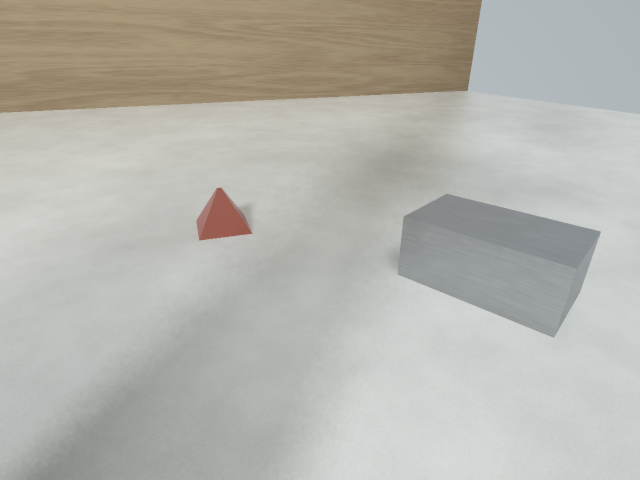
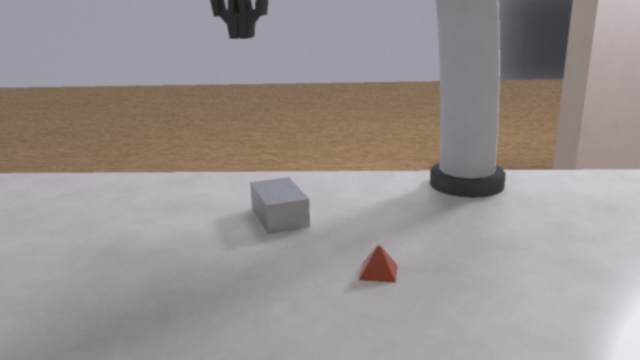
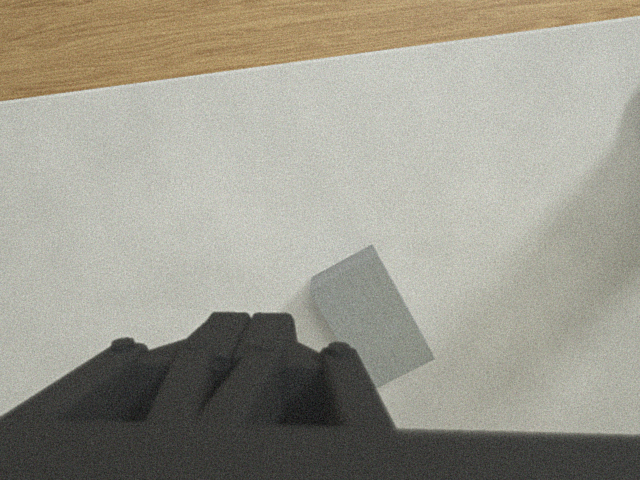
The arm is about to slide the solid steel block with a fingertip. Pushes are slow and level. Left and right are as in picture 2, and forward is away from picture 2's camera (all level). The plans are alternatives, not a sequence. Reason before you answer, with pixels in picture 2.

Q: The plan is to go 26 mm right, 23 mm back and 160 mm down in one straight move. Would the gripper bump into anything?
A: Path of the gripper's tip: (242, 37) to (272, 184)
Height above the table: 186 mm to 26 mm
After 159 mm, a finger hits the solid steel block at (261, 183).
Answer: Yes

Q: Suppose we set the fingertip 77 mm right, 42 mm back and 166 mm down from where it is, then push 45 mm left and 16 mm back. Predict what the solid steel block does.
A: Center of mass: (279, 204)
Path: (317, 194) to (275, 201)
The line of the push goes through the center of mass.
That leaves almost no lever to turn it.
Answer: It slides along with almost no turn.
